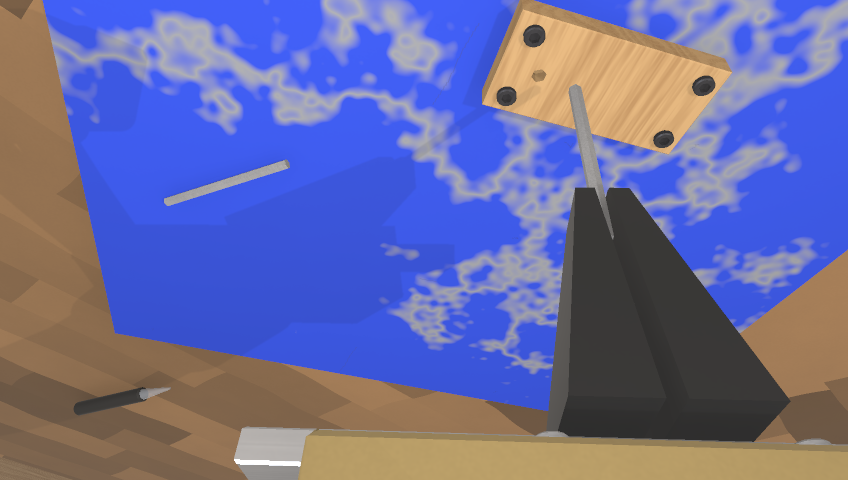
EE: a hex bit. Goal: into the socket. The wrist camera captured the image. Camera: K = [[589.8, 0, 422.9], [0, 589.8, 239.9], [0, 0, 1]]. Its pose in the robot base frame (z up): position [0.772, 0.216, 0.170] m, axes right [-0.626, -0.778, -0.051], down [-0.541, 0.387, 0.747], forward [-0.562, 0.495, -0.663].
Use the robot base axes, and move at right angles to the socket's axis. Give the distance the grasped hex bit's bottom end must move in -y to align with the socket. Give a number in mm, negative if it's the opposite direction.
-8.3
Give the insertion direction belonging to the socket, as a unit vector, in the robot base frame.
[0.00, 0.00, -1.00]
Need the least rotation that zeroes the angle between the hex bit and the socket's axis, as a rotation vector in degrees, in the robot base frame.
[0, 0, 0]
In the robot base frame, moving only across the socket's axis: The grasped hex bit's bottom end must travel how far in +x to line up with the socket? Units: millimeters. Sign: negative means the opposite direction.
2.8
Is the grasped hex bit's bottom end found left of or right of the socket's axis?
right
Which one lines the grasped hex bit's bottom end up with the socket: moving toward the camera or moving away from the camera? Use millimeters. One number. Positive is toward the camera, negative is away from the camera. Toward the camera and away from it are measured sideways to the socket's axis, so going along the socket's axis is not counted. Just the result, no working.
-0.4
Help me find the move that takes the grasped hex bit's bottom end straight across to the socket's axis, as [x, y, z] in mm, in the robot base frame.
[2.8, 8.3, 0.0]
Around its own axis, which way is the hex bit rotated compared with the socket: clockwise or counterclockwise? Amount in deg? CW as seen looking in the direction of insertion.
18.2 degrees counterclockwise
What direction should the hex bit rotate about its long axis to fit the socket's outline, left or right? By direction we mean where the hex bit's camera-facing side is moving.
right
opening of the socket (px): [538, 75]
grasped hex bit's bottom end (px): [574, 89]
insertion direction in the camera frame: [0.05, -0.75, 0.66]
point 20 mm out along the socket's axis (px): [545, 118]
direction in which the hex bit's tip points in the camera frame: [0.05, -0.75, 0.66]
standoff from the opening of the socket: 10.7 mm
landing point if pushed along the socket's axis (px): [570, 67]
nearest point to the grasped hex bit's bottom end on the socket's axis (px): [542, 97]
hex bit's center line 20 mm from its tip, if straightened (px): [584, 136]
